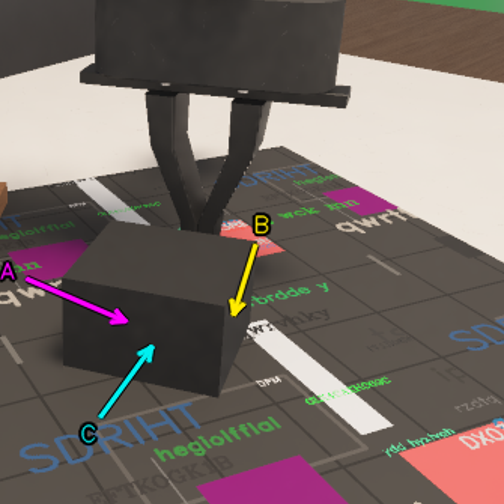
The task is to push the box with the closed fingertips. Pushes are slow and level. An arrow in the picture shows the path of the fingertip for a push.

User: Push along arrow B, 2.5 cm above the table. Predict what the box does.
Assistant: It slides, and turns clockwise by about 45° (seen from above).
